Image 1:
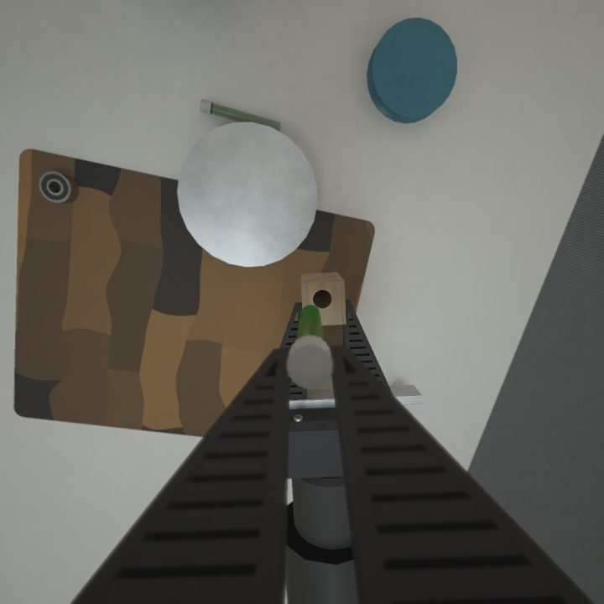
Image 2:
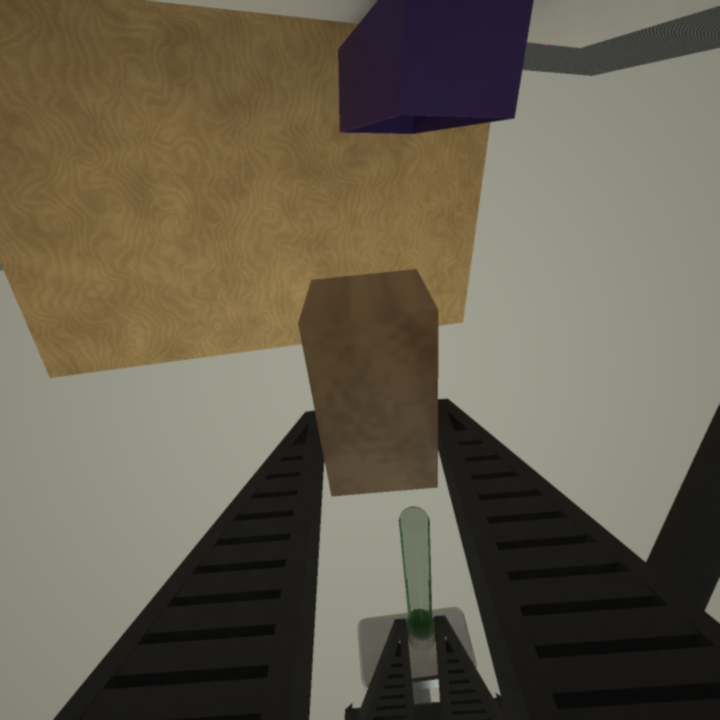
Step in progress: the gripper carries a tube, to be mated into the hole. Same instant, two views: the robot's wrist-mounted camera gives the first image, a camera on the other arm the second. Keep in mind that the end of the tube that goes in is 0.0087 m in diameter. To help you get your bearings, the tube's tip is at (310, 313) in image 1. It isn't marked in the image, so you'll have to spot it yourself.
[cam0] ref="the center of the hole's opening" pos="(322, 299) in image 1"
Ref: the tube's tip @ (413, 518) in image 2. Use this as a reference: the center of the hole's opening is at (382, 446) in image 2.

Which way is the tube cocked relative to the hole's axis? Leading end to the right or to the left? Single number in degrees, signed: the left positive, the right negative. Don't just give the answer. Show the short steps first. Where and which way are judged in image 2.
Leading end at (413, 518)
50 mm back along its center line: (419, 605)
If it were straight, that would be at (418, 616)
The difference has a component of 2.1 px to the right
At about 2.91 px/mm, that's 2.1 / 2.91 = 0.7 mm
Its rear end leans asin(0.7 / 50) = 1° that way, so its leading end points to the left
Final answer: +1

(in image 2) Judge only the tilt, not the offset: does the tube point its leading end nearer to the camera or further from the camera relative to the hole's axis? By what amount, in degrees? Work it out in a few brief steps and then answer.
Leading end at (413, 518)
50 mm back along its center line: (419, 605)
If it were straight, that would be at (418, 616)
The difference has a component of 10.0 px further from the camera
At about 3.07 px/mm, that's 10.0 / 3.07 = 3.3 mm
Its rear end leans asin(3.3 / 50) = 4° that way, so its leading end points nearer to the camera
Final answer: 4° nearer

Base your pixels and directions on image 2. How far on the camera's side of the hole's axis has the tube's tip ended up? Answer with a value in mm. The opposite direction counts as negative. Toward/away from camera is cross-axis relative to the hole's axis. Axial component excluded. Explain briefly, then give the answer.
Leading end at (413, 518), hole at (382, 446)
Gap along the axis ≈ 25.9 mm
Pushed straight in, it lands at (410, 448)
Its miss has a component of 3.2 px nearer to the camera
Scale that way ≈ 2.77 px/mm
Offset = 3.2 / 2.77 = 1.2 mm
Final answer: +1.2
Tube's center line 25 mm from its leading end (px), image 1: (310, 325)
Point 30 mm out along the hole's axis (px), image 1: (326, 311)
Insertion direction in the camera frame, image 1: [0.01, -0.20, 0.98]
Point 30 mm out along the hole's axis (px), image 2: (389, 525)
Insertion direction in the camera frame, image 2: [-0.10, -0.87, -0.48]
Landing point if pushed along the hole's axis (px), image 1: (309, 302)

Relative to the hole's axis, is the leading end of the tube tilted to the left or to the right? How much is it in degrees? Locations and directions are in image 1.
1° right
